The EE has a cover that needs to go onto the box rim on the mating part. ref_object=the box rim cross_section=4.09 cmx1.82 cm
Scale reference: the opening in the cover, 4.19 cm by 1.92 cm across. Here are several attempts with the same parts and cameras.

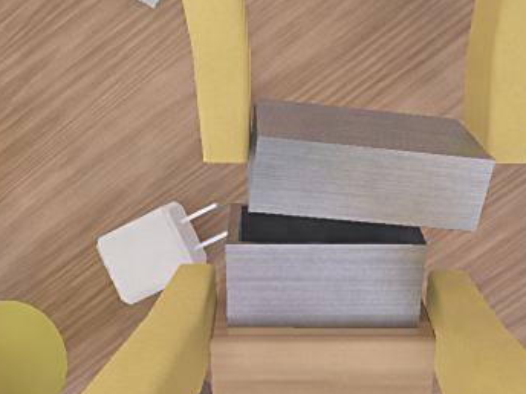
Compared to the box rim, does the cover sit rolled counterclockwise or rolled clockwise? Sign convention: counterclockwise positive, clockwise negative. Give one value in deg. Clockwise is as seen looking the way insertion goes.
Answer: 2
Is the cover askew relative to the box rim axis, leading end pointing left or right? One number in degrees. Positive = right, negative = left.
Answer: -7
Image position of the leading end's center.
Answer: (353, 196)
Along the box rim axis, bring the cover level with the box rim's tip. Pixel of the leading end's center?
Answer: (352, 218)

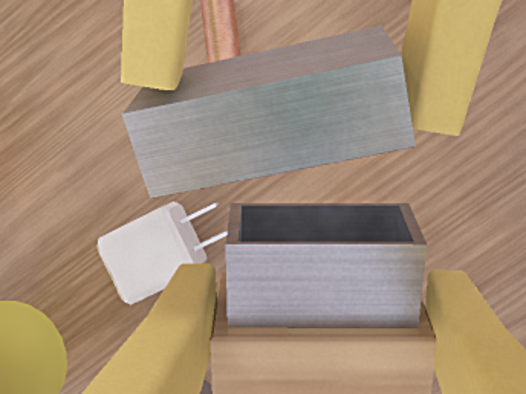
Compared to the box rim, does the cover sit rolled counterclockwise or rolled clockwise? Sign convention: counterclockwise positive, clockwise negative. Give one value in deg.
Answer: -2
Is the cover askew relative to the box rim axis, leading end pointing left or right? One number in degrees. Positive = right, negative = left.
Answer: 13
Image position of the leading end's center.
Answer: (281, 148)
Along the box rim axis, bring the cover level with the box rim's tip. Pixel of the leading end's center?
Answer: (280, 249)
